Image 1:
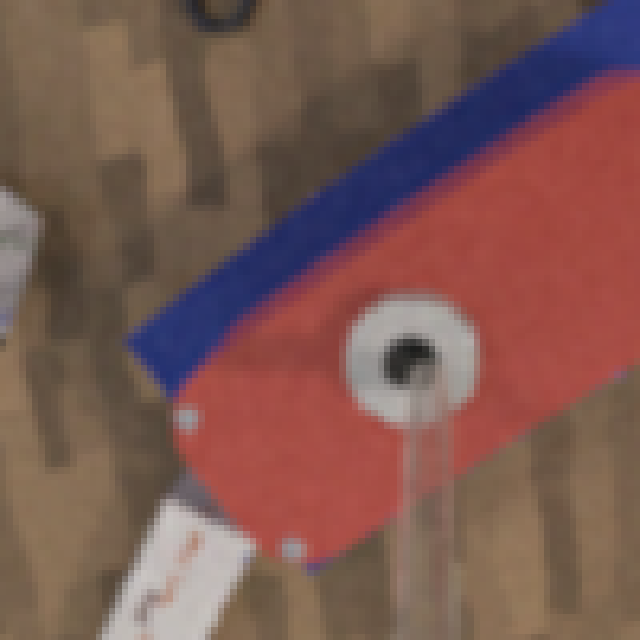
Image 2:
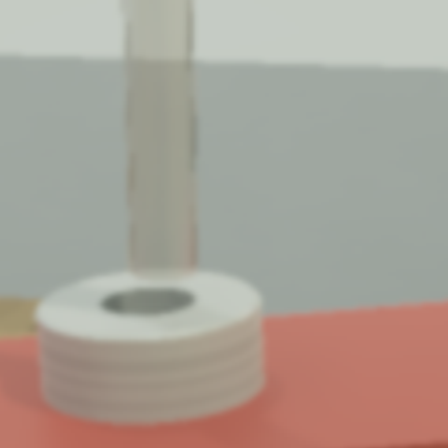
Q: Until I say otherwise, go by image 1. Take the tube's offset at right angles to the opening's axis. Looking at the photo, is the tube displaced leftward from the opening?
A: No

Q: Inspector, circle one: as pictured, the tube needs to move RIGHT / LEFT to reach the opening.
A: Left

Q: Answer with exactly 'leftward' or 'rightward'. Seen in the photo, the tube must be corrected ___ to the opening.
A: leftward

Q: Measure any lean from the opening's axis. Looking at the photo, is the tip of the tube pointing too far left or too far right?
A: It's pointing too far left.

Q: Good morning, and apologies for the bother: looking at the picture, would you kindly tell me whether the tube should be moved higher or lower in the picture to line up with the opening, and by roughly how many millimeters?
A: Higher, by 1.7 mm

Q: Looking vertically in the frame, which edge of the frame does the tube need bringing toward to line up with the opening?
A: The top edge

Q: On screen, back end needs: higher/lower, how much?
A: Higher, 2°
